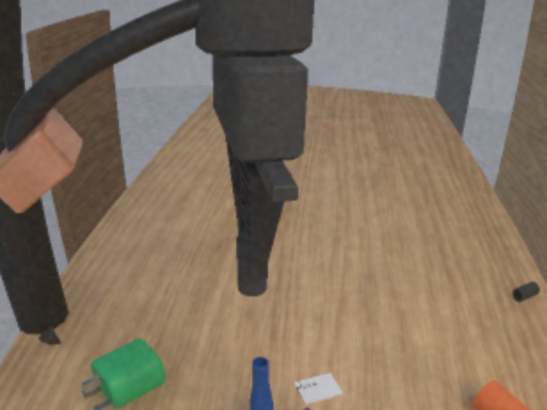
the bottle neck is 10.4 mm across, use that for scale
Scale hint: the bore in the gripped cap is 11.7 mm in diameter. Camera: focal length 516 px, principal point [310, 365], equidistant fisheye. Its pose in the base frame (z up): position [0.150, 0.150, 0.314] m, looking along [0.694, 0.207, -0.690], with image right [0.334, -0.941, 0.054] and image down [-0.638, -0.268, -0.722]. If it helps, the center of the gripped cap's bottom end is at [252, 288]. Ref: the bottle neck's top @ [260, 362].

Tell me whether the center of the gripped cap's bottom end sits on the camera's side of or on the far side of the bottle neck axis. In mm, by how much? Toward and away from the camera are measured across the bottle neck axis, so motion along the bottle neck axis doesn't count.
camera's side, 1 mm
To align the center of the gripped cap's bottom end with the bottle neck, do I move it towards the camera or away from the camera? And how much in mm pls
away, 1 mm
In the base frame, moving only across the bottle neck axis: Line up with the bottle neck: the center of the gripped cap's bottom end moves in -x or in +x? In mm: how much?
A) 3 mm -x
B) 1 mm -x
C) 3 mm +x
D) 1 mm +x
C
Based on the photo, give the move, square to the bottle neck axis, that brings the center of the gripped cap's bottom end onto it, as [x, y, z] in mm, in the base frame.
[2.8, -3.0, 0.0]
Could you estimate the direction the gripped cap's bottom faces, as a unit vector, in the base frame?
[0.02, 0.02, -1.00]
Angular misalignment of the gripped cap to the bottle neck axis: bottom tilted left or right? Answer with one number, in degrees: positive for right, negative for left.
0
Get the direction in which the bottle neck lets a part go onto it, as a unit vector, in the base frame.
[0.00, 0.00, -1.00]
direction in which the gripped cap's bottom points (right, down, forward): [-0.06, 0.70, 0.71]
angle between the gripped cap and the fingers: 2 degrees
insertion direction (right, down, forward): [-0.05, 0.72, 0.69]
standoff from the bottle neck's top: 56 mm
